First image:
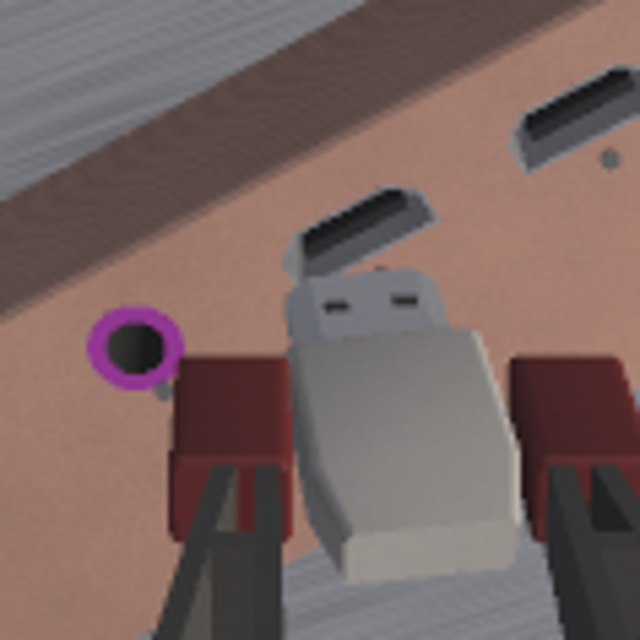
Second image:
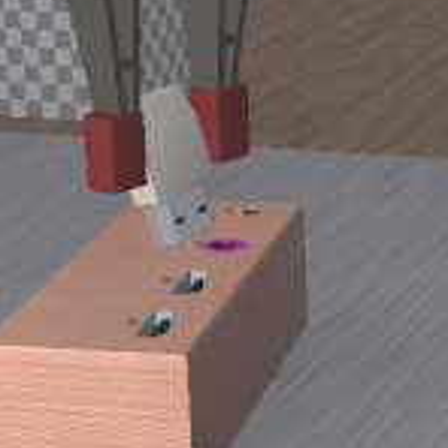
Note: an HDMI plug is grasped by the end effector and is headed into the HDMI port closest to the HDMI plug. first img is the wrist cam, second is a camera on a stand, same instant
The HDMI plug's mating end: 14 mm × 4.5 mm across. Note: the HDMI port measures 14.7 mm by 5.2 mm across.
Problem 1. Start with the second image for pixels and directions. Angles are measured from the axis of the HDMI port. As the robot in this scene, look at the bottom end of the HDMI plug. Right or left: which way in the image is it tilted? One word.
right
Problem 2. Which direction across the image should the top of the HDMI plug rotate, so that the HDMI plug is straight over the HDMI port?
Right
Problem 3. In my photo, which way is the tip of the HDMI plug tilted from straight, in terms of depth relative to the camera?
Toward the camera
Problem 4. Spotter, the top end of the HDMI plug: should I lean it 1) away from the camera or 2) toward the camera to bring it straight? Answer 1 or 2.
2
